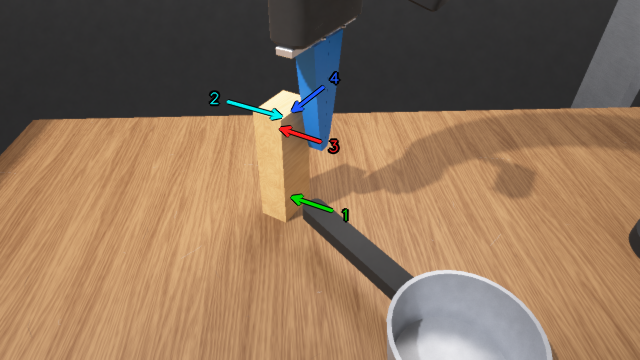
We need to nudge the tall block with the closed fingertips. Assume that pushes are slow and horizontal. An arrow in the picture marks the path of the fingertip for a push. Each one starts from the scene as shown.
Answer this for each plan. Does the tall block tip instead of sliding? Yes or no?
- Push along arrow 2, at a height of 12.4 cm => Yes
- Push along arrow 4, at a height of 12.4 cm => Yes
